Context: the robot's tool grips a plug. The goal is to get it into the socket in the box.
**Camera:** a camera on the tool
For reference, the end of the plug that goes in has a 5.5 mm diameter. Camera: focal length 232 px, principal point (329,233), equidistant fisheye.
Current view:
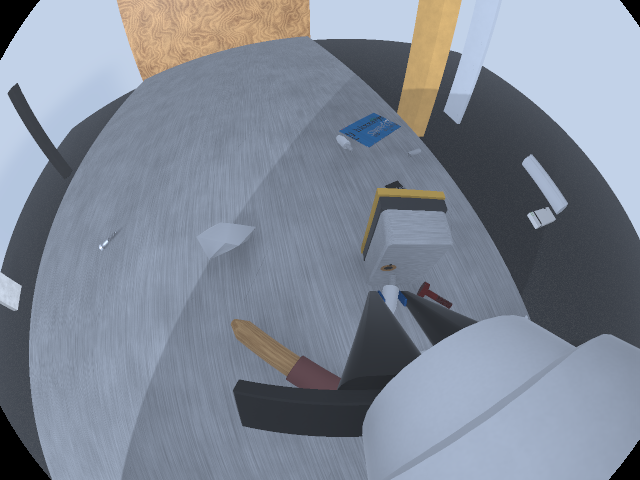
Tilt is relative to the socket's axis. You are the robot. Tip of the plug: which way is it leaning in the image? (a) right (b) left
a

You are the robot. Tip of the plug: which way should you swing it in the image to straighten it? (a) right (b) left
b

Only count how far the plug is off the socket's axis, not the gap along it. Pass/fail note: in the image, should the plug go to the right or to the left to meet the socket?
To the left

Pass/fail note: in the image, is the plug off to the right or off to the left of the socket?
Off to the right

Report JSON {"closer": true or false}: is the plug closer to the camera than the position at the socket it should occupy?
{"closer": false}

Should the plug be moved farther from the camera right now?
No

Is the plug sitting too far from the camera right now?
Yes

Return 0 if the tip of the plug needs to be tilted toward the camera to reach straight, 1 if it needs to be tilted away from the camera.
0
